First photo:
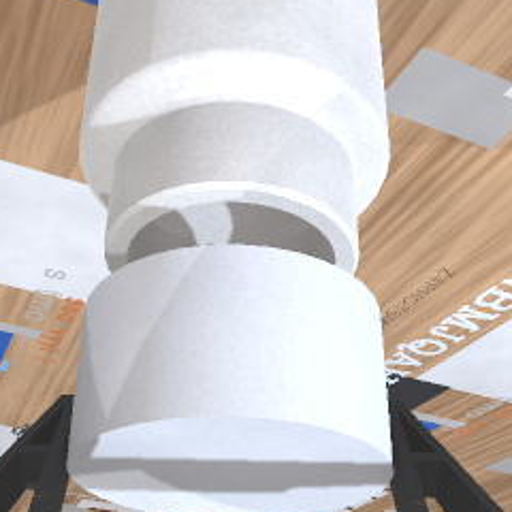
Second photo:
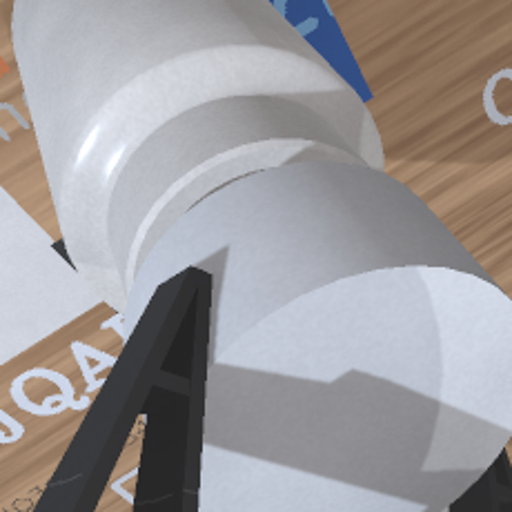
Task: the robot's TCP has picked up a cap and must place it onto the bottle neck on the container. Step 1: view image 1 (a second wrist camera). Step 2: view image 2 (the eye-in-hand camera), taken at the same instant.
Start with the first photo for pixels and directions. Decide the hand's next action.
It's lined up and straight, so guide it straight on.
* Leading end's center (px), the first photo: (231, 326)
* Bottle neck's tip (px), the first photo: (230, 266)
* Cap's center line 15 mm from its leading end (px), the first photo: (230, 409)
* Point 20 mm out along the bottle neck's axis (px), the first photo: (227, 369)
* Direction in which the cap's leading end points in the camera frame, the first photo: [0.03, -0.89, 0.46]
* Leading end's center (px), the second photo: (296, 311)
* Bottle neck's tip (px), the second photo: (273, 270)
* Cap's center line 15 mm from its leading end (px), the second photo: (333, 375)
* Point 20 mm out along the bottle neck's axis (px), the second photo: (317, 347)
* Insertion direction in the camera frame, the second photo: [-0.43, -0.56, 0.71]
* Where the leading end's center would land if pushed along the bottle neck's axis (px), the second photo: (272, 267)
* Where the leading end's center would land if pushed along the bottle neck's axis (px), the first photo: (233, 266)
